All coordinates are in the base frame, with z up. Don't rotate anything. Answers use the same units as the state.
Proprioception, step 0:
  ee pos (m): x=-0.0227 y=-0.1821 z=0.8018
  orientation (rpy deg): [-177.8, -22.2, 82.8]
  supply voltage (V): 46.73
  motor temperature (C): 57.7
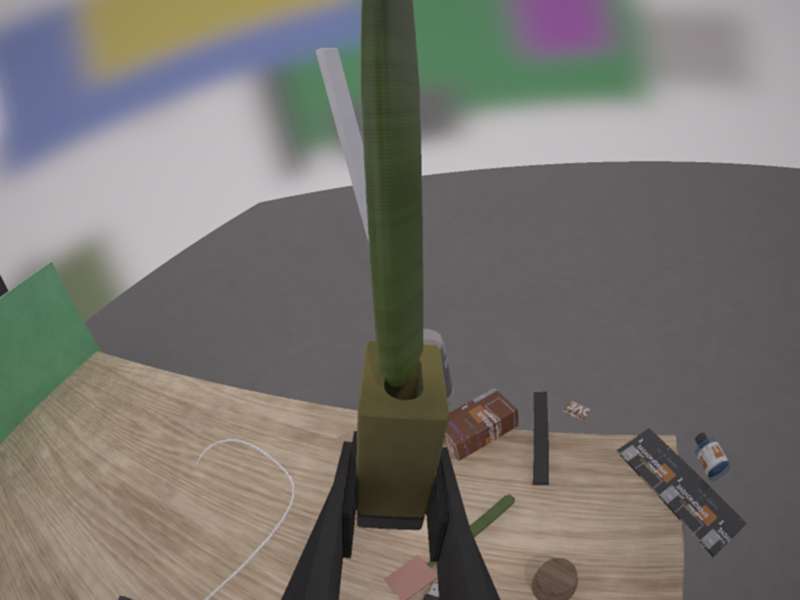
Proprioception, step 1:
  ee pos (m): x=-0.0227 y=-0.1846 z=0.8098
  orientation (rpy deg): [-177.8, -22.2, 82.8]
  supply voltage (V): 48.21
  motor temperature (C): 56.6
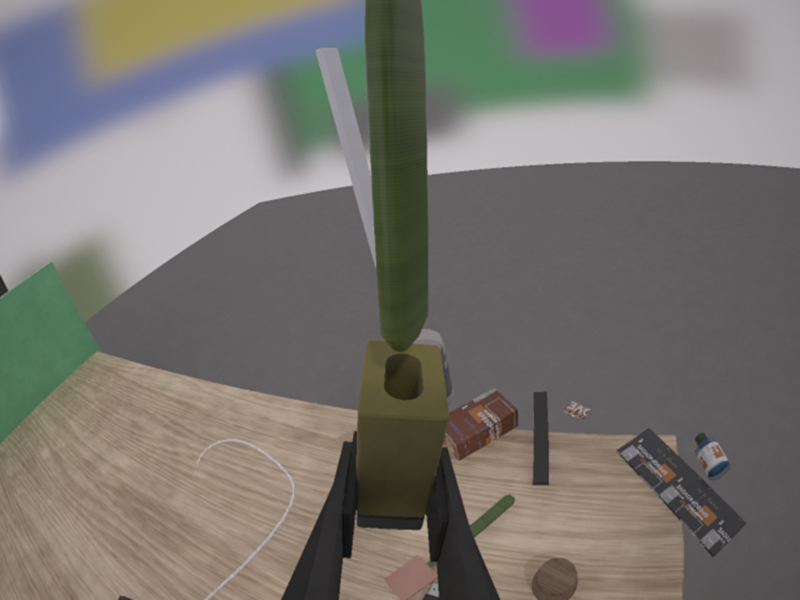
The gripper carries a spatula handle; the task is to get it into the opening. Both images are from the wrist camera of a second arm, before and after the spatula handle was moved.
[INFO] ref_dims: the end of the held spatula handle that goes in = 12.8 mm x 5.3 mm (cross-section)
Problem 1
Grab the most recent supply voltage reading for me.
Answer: 48.21 V

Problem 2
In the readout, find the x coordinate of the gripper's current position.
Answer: -0.0227 m

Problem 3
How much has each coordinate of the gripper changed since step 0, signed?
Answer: x=0.0000 y=-0.0025 z=0.0080
